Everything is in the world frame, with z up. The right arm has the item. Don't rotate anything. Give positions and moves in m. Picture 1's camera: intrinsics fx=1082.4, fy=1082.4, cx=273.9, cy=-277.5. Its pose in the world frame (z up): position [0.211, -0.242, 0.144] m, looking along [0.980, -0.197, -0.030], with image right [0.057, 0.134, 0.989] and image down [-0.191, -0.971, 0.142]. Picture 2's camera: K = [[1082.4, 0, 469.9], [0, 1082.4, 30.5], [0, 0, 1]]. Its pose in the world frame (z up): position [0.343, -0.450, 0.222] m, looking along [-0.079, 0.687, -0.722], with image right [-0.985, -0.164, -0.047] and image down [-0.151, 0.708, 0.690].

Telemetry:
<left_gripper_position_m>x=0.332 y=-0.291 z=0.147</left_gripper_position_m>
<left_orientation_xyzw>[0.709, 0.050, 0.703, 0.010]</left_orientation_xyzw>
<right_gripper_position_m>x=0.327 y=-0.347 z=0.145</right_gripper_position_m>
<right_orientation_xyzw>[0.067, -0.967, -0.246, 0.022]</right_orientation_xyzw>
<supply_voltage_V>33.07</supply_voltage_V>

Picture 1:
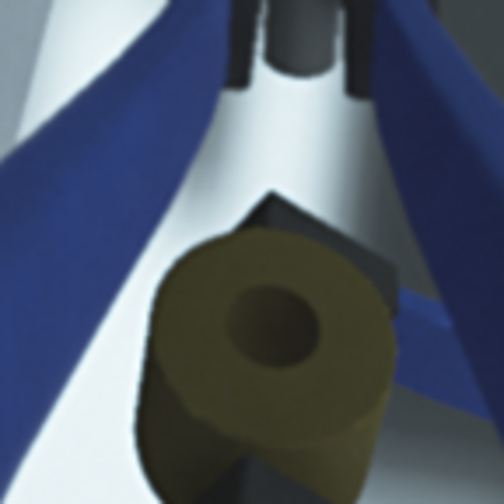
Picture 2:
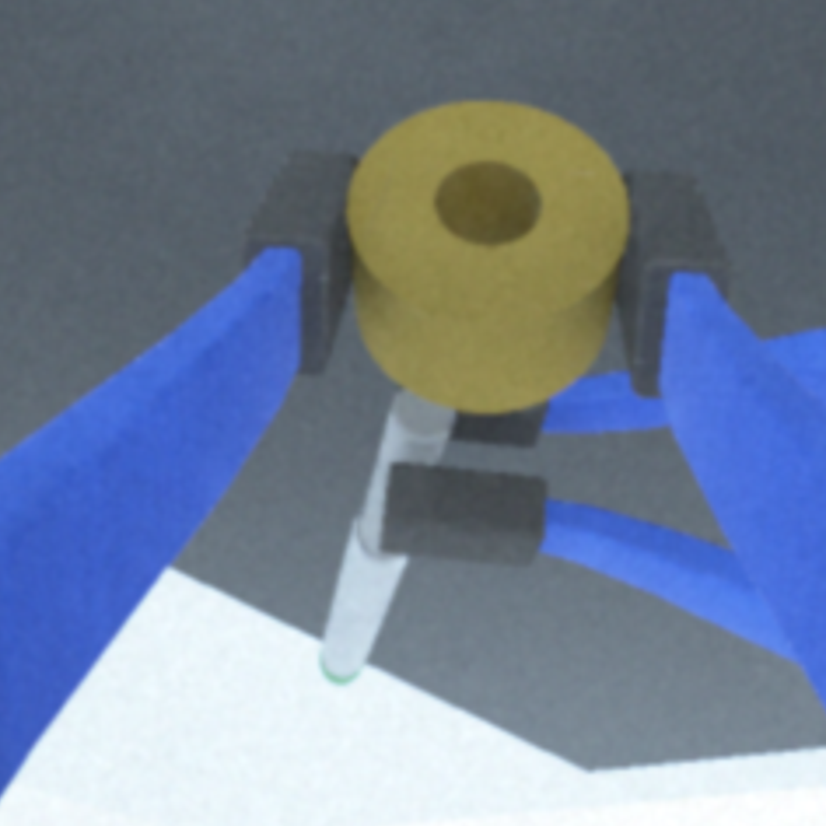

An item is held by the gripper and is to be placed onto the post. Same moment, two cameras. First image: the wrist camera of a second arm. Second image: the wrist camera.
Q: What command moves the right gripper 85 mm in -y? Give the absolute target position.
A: x=0.327 y=-0.432 z=0.145

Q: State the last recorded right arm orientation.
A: [0.067, -0.967, -0.246, 0.022]
